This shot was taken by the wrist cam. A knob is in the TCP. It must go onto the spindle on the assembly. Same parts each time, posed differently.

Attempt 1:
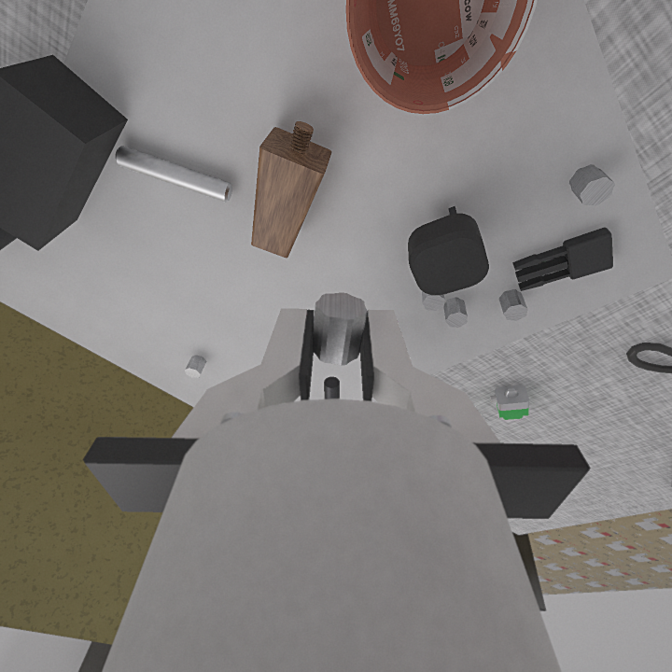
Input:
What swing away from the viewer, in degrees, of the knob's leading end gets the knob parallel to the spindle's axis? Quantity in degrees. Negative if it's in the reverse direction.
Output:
3
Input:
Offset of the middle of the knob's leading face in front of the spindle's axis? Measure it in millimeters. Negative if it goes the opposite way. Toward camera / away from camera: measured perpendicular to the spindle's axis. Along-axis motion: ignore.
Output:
-2.7

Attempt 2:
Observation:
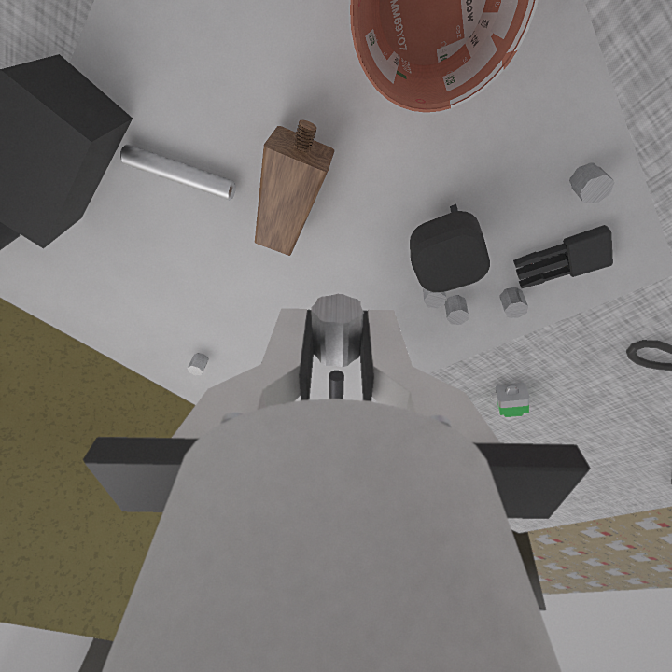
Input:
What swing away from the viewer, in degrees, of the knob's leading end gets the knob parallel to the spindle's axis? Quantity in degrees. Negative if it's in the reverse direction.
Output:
0
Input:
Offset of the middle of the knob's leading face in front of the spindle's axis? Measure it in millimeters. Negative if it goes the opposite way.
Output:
0.0
